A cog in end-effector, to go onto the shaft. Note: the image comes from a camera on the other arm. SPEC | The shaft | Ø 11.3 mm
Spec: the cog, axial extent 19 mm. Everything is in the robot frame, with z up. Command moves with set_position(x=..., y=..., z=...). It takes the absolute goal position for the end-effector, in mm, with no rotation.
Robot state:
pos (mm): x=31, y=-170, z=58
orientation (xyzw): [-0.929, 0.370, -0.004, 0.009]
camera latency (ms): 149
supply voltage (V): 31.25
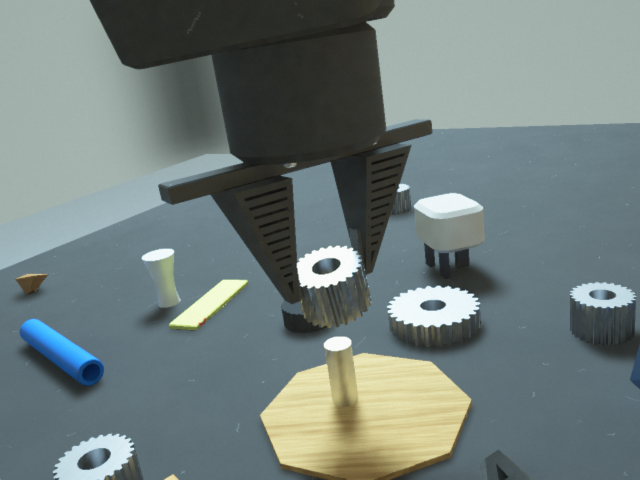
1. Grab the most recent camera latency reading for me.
149 ms
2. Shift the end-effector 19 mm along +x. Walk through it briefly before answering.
Now at x=31, y=-170, z=58
Move by x=19, y=0, z=0
x: 31 + 19 = 50
y: -170 + 0 = -170
z: 58 + 0 = 58
=> set_position(x=50, y=-170, z=58)
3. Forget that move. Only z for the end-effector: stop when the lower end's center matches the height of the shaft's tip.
set_position(x=31, y=-170, z=39)
